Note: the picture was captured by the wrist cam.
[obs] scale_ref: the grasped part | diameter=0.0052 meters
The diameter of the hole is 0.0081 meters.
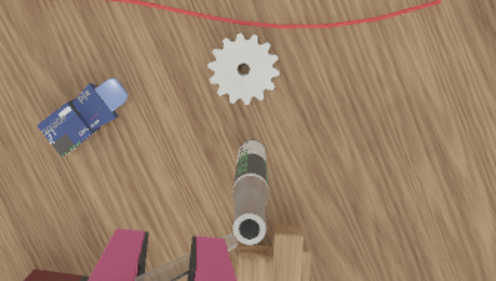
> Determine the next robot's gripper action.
Swing the grasped part's rear end 15° right and 12° away from the camera, pivoting on its tip. Move the grasped part 6.4 mm right. Then slide it straight in.

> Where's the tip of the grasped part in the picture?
(230, 241)

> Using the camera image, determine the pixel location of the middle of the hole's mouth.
(249, 229)

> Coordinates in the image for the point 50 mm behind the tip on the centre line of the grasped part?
(176, 269)

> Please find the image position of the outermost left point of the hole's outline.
(238, 228)

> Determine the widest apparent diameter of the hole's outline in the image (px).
22 px

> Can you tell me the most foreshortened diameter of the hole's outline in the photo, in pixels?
20 px

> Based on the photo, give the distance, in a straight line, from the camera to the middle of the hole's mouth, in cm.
20.9 cm

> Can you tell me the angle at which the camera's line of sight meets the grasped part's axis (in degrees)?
19°

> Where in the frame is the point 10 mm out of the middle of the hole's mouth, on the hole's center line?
(249, 239)

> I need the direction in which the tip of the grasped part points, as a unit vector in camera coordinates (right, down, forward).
[0.33, 0.06, 0.94]

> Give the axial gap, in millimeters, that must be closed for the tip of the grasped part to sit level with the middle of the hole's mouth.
14.2 mm

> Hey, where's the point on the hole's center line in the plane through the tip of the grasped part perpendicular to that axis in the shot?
(248, 243)

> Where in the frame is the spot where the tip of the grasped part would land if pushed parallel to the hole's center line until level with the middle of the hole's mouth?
(232, 227)
